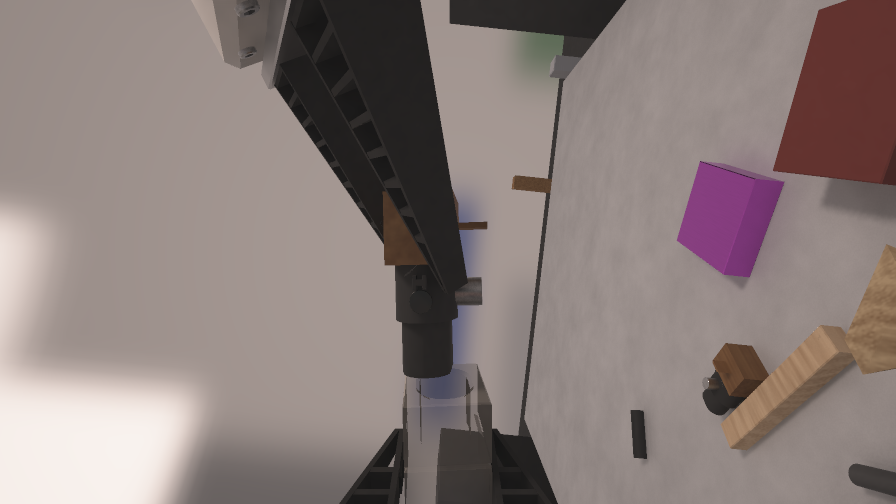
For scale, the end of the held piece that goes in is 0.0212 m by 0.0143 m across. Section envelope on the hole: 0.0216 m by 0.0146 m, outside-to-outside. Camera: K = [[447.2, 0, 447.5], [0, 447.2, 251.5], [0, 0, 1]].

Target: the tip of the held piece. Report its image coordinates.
(428, 369)
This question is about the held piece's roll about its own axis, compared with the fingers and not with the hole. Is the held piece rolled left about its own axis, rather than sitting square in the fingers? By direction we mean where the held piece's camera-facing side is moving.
yes
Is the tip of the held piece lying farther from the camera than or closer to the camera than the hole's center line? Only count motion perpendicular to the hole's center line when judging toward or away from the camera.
farther
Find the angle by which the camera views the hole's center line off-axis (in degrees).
68°
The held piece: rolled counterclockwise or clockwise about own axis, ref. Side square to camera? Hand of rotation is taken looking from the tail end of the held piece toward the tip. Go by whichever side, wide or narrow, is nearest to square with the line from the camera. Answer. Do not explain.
clockwise
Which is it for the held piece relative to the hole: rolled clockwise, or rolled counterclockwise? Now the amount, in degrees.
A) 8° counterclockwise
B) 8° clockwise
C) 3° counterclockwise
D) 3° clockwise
B
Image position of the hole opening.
(444, 382)
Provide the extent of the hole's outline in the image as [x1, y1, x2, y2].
[419, 369, 470, 397]
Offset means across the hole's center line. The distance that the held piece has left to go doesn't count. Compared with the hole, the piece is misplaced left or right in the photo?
Left
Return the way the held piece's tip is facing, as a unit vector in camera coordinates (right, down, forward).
[0.03, 1.00, -0.03]
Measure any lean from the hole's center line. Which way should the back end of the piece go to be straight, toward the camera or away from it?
Toward the camera, by 7°.
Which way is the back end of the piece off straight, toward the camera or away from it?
Away from the camera, by 7°.
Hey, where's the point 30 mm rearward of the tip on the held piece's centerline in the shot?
(426, 269)
